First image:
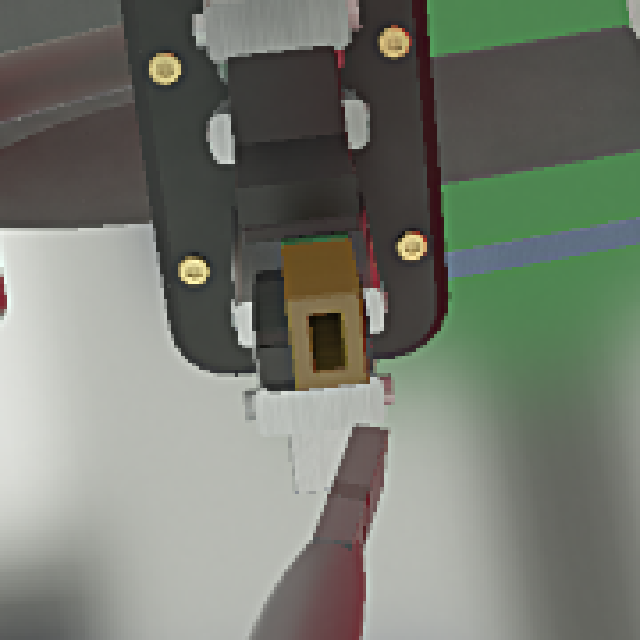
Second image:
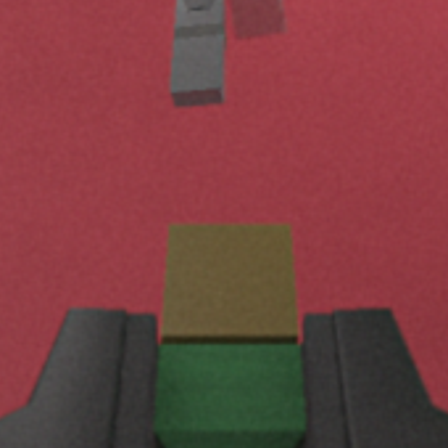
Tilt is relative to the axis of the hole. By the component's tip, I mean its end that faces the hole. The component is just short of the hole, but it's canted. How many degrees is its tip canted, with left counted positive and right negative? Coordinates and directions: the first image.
-15°
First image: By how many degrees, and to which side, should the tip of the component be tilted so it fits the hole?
15° to the left
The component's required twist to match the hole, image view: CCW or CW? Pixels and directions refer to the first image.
CCW
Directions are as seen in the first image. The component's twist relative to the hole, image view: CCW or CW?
CW
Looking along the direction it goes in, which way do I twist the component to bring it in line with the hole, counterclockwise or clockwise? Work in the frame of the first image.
Twist it 9° counterclockwise.
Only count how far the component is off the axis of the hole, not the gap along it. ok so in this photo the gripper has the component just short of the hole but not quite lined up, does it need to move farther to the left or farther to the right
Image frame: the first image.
farther to the left
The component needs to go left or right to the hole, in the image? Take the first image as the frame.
Left
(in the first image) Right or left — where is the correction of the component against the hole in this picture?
Left
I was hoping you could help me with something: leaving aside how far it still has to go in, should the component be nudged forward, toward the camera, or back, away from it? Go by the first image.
back
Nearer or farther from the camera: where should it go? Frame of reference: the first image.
farther
